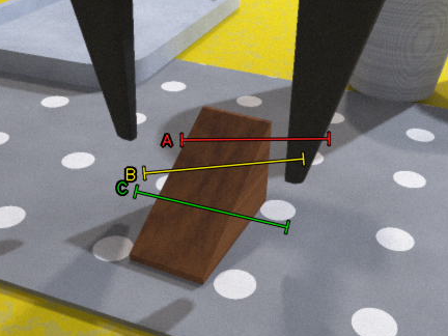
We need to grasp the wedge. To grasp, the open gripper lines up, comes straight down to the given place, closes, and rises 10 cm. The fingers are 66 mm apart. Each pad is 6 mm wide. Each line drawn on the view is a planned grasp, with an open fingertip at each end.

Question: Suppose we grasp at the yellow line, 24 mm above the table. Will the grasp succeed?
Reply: No
